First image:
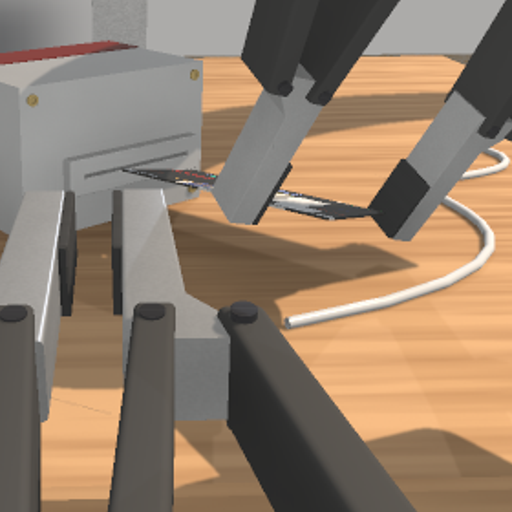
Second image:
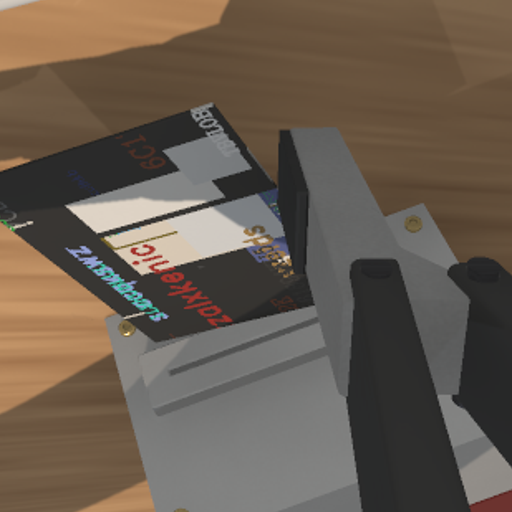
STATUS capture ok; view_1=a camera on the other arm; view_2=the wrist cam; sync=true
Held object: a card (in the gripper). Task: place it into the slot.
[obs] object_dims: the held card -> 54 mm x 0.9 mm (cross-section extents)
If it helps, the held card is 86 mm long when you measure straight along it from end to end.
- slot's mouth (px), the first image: [138, 164]
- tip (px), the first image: [160, 170]
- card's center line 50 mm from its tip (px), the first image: [268, 195]
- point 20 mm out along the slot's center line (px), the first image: [169, 176]
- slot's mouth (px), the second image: [269, 335]
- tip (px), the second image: [253, 318]
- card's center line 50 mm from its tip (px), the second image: [164, 231]
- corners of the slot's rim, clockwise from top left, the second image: [172, 368], [365, 298], [367, 302], [173, 373]
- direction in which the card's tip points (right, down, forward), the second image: [0.46, 0.54, 0.70]
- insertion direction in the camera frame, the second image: [0.23, 0.65, 0.73]
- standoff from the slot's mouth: 11 mm
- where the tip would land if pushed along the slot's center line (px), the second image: [259, 338]
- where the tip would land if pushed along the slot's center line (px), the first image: [143, 164]

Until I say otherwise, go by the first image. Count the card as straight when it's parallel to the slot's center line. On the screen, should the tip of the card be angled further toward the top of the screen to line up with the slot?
Yes

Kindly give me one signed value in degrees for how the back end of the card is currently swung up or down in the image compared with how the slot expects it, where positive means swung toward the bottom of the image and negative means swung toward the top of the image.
-6°

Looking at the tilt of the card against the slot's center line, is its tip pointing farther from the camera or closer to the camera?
closer

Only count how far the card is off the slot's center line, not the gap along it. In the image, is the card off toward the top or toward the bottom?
Top

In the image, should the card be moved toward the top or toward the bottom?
Bottom

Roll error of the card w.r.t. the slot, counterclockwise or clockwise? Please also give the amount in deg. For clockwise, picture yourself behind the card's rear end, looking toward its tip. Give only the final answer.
clockwise, 15°

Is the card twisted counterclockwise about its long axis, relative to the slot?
no

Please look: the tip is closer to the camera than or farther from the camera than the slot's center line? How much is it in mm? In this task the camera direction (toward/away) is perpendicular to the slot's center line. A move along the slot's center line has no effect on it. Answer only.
farther, 2 mm
